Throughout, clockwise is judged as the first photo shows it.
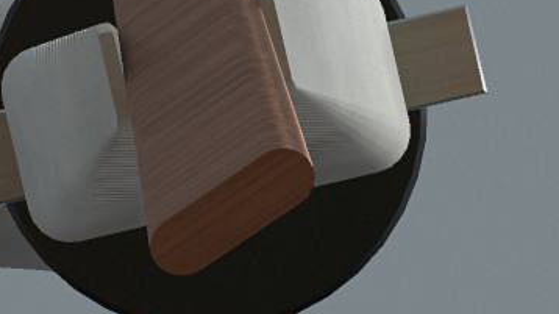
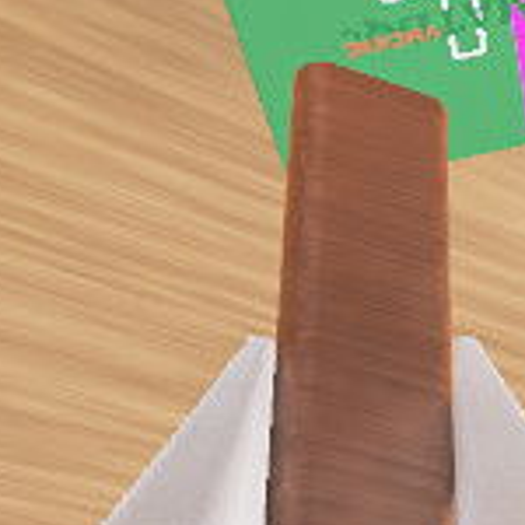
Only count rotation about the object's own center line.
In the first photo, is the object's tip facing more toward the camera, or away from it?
Toward

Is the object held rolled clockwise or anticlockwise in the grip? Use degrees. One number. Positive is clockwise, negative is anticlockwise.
-23
